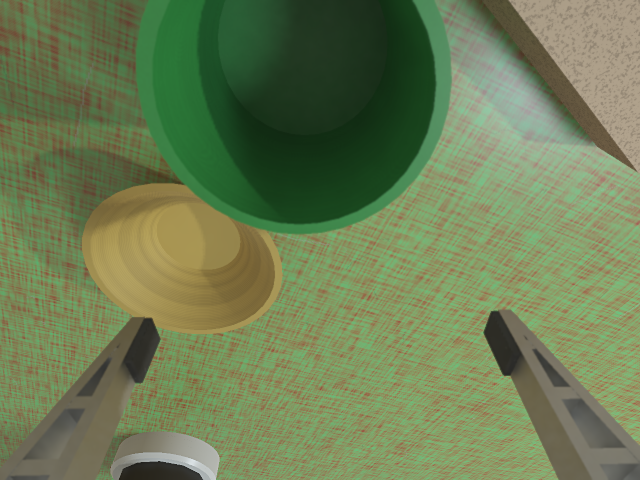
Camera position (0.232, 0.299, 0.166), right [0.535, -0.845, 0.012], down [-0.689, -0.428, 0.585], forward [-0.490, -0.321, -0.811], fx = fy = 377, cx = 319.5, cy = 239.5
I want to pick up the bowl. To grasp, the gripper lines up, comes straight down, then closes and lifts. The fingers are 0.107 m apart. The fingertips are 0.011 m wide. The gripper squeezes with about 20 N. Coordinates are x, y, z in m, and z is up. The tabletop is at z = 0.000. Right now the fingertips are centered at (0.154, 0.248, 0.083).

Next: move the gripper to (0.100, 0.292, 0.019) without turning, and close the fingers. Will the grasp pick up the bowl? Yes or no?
Yes

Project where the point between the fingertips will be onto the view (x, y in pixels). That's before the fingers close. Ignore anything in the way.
(186, 256)

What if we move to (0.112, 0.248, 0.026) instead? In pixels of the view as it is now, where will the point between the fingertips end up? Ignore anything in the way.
(274, 286)

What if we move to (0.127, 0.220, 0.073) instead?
(343, 368)

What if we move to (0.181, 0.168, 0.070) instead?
(533, 332)

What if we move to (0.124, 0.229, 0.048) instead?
(320, 317)
